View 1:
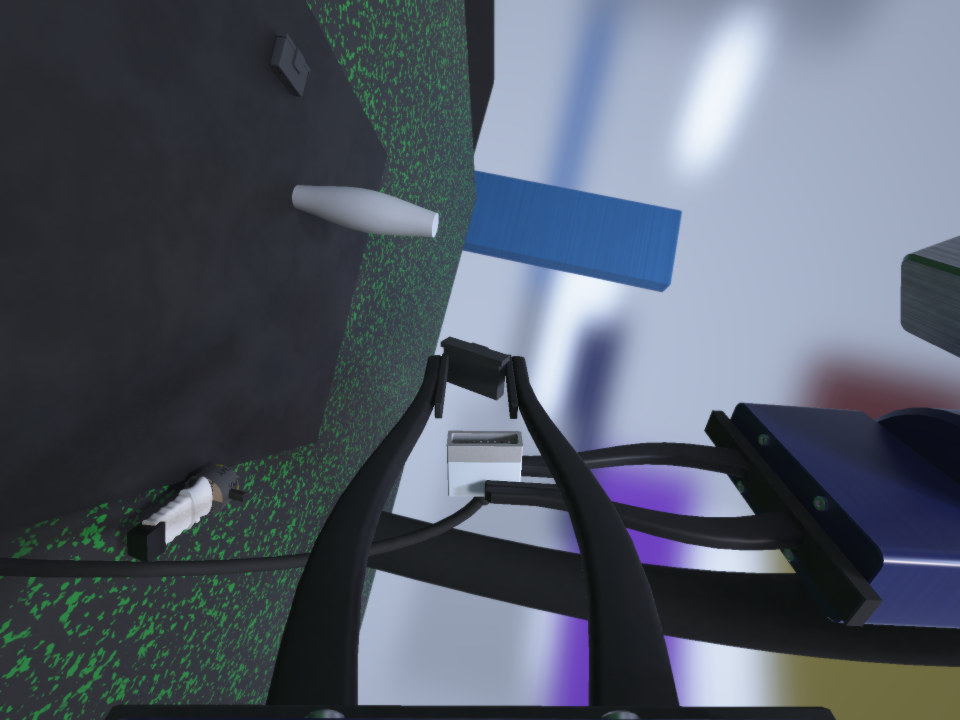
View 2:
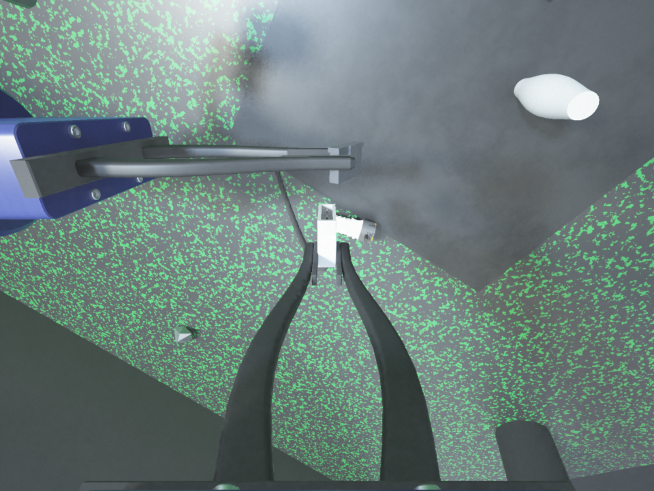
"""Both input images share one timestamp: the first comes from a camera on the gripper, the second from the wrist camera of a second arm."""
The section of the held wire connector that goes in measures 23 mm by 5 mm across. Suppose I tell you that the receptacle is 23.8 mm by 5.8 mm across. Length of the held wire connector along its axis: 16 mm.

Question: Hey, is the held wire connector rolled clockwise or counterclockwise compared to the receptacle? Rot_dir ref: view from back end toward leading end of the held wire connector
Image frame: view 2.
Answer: Clockwise
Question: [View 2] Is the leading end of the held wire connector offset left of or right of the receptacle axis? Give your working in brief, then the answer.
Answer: Leading end at (345, 178), receptacle at (327, 211)
Gap along the axis ≈ 15.4 mm
Pushed straight in, it lands at (345, 208)
Its miss has a component of 18.0 px right
Scale that way ≈ 2.0 px/mm
Offset = 18.0 / 2.0 = 9.0 mm
Answer: Right
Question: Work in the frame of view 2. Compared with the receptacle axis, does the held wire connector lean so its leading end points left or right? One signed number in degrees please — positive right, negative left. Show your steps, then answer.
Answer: Leading end at (345, 178)
10 mm back along its center line: (346, 157)
If it were straight, that would be at (346, 157)
The difference has a component of 0.1 px right
At about 2.12 px/mm, that's 0.1 / 2.12 = 0.0 mm
Its back end leans asin(0.0 / 10) = 0° that way
Answer: 0
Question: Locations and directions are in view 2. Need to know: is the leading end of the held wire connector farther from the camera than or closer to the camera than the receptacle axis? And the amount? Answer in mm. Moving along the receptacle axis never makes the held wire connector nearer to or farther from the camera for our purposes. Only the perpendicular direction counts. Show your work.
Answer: View 2: leading end at (345, 178), receptacle at (327, 211)
View 1: leading end at (472, 387), receptacle at (484, 438)
Let g be the gap along the axis, d the offset away from view 2's camera, and s the offset to the right in view 2
s ≈ 9.0 mm
In view 2 it looks 16.1 mm out along the axis: 0.95 g + 0.31 d - 0.01 s = 16.1
In view 1 it looks -4.7 mm across the axis (right is positive): -1.0 d + 0.01 s = -4.7
Solving: g = 15.5 mm, d = 4.8 mm
Answer: Farther, 4.8 mm
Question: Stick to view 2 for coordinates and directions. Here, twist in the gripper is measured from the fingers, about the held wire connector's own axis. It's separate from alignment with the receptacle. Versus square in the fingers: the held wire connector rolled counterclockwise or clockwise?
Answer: Clockwise
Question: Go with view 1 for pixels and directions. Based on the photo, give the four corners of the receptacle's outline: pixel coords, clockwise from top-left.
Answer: (451, 433), (517, 433), (518, 443), (450, 443)
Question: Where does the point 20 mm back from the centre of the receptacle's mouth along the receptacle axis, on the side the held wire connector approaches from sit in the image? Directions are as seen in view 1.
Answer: (485, 390)
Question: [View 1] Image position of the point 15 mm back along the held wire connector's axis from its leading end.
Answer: (474, 350)
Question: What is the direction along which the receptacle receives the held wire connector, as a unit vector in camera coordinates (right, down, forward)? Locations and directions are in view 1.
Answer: [-0.01, 0.88, 0.47]
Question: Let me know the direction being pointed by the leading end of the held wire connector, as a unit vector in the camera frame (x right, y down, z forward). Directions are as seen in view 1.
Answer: [-0.05, 0.88, 0.47]
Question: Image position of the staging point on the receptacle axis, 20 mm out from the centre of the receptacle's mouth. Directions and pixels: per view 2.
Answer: (327, 170)
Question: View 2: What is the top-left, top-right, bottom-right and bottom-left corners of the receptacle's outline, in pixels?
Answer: (321, 204), (332, 204), (333, 219), (320, 219)
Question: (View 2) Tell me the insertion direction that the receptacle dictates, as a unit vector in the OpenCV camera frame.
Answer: [0.00, 0.91, 0.41]
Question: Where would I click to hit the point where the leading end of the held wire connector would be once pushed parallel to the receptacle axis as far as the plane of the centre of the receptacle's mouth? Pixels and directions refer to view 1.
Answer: (472, 422)
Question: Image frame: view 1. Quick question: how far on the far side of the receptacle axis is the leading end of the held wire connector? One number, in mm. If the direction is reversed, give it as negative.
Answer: 9.1
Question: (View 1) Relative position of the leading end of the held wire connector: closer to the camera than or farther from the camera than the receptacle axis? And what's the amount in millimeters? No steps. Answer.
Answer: Farther, 9.1 mm
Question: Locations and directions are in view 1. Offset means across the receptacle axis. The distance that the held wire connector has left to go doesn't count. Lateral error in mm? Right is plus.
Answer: -4.6 mm
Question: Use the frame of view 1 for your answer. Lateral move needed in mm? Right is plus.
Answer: 4.6 mm
